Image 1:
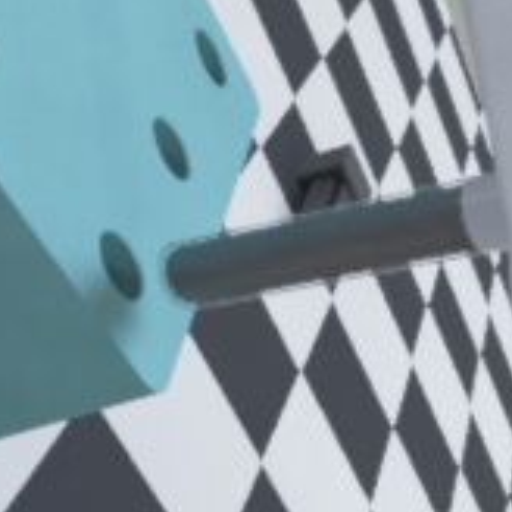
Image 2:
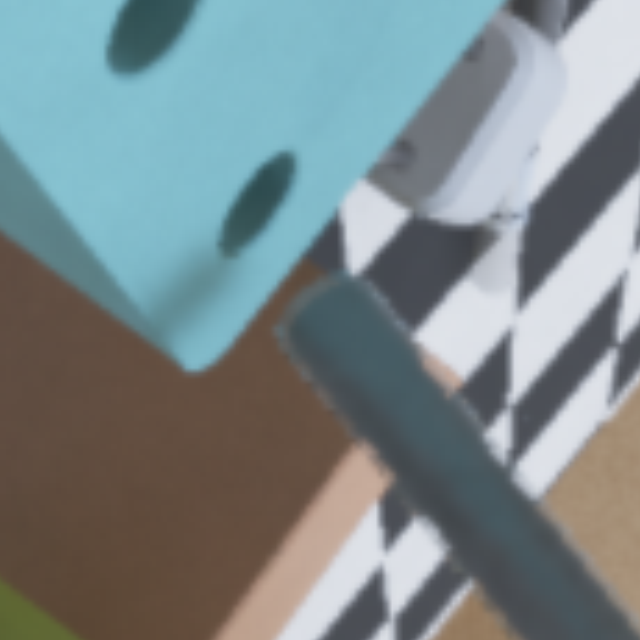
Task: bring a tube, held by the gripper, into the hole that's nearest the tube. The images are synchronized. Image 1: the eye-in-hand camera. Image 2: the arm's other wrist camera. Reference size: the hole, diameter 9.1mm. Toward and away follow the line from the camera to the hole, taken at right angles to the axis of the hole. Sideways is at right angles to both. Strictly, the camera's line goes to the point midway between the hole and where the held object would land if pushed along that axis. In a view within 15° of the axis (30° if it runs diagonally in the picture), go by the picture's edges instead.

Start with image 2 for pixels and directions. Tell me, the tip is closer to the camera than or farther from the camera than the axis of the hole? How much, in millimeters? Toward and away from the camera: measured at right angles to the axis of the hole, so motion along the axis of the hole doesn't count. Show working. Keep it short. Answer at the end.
Image 2: tip at [317, 305], hole at [260, 204]
Image 1: tip at [179, 277], hole at [123, 265]
Let g be the gap along the axis, d the offset away from image 2's camera, and s the offset downward in image 2
s ≈ 3.6 mm
In image 2 it looks 7.7 mm out along the axis: 0.94 g + 0.35 d = 7.7
In image 1 it looks 3.3 mm across the axis (down is positive): 0.83 d + 0.56 s = 3.3
Solving: g = 7.6 mm, d = 1.5 mm
So: 1.5 mm farther

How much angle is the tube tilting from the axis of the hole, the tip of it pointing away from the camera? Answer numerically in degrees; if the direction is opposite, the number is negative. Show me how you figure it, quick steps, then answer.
If it were straight, the tube would be seen about 72° from end-on
It's seen about 67° from end-on
Its tail end leans 72 - 67 = 5° closer to the camera, so its tip points farther from the camera
So: +5

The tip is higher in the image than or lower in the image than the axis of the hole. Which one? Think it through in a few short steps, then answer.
Tip at [317, 305], hole at [260, 204]
Gap along the axis ≈ 7.6 mm
Pushed straight in, it lands at [239, 247]
Its miss has a component of 46.5 px down in the image
Scale that way ≈ 13.05 px/mm
Offset = 46.5 / 13.05 = 3.6 mm
So: lower

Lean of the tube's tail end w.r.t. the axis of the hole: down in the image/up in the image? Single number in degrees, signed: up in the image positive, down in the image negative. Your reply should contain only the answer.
-14

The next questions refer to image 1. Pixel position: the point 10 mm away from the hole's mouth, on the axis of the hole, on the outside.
[191, 244]

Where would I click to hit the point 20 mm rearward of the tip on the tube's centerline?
[306, 251]

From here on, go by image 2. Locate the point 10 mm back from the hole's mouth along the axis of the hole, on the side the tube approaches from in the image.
[364, 281]

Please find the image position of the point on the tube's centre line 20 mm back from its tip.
[474, 503]

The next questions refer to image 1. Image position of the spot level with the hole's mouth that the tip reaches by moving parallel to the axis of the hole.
[127, 293]

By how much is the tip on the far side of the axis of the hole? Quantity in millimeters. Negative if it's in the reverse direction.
-2.0
